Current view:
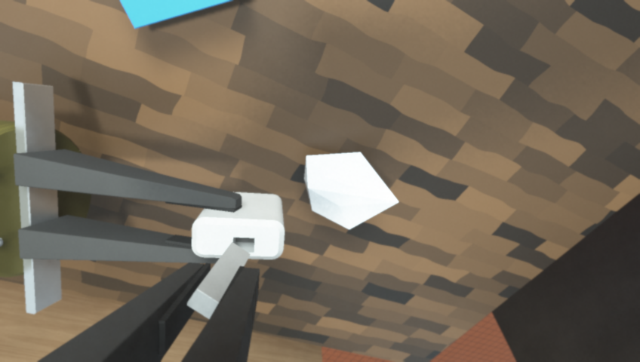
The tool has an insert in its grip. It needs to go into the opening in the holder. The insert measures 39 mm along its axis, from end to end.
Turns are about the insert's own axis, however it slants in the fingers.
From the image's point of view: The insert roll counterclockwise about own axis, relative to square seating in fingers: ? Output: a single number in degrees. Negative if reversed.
-30
